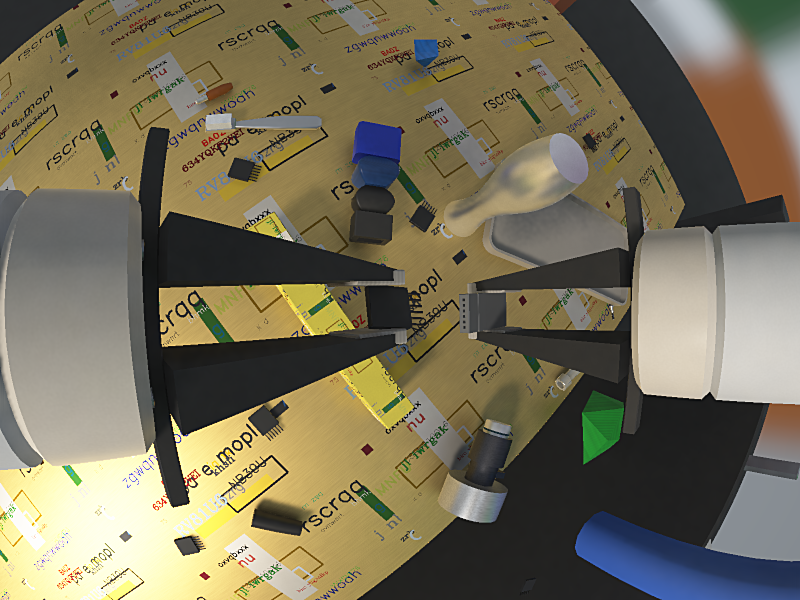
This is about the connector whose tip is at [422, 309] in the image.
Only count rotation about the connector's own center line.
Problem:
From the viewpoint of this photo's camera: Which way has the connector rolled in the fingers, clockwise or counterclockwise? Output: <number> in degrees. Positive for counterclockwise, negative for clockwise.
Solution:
19
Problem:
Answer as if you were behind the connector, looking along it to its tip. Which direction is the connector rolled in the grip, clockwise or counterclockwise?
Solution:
Counterclockwise
